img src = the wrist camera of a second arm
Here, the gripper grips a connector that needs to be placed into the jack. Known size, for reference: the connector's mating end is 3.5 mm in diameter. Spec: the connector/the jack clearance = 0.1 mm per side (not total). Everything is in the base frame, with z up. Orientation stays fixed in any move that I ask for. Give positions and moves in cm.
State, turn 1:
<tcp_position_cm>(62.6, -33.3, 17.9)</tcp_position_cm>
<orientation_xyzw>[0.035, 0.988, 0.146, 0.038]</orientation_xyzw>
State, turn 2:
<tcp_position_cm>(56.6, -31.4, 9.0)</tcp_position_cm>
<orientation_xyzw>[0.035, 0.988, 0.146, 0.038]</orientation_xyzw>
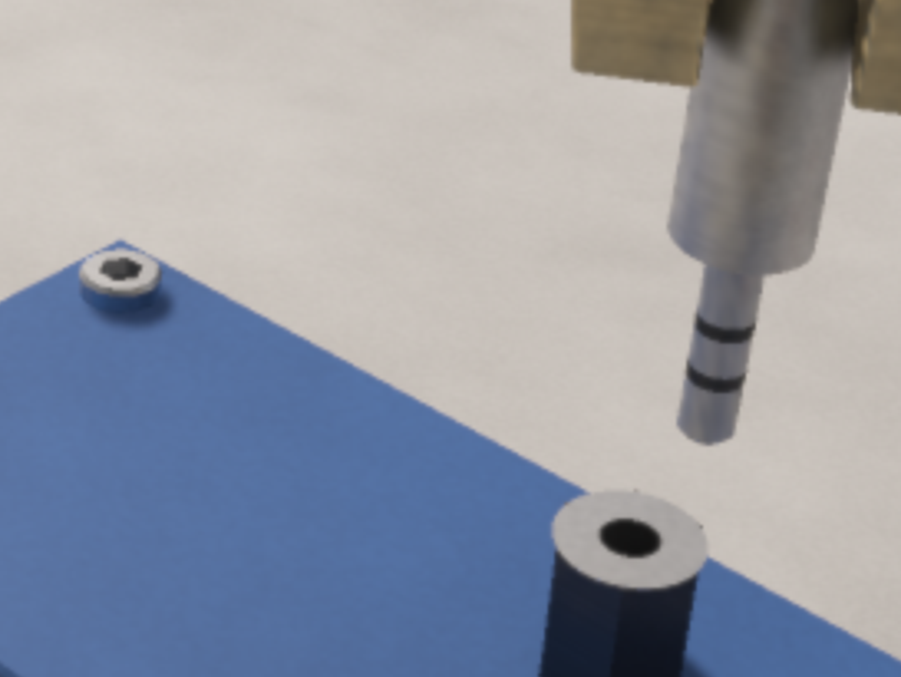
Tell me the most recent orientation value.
[0.035, 0.988, 0.146, 0.038]
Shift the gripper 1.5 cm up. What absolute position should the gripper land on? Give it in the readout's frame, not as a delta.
(56.6, -31.4, 10.5)
